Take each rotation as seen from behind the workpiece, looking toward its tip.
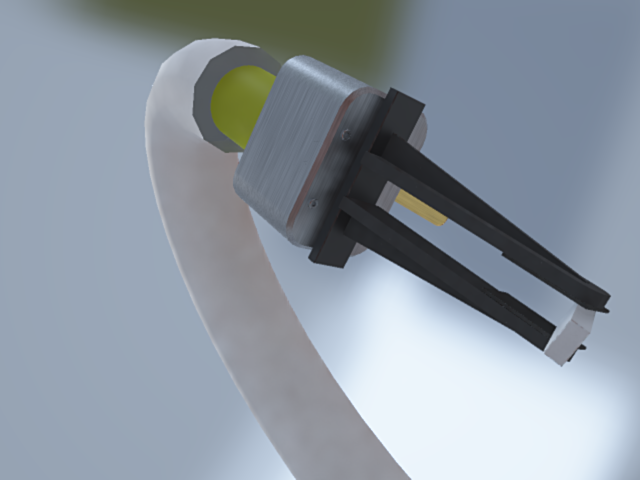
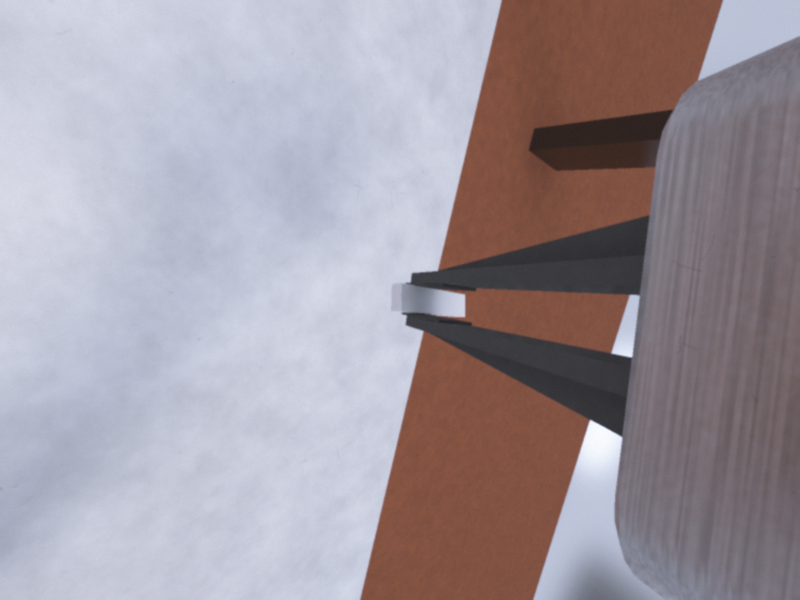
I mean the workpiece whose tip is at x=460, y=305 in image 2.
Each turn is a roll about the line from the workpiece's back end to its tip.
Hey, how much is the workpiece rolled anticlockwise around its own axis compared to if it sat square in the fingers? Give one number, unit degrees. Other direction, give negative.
+7.5
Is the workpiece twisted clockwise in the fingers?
No
